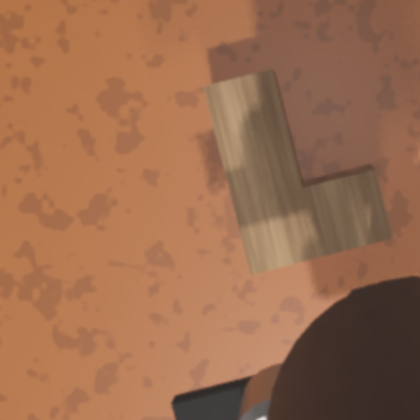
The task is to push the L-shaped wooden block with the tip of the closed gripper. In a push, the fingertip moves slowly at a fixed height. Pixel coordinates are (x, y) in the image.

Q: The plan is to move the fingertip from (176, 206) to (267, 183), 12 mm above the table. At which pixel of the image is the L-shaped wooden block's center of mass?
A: (286, 179)

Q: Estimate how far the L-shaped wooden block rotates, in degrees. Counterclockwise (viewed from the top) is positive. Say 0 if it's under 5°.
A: 0
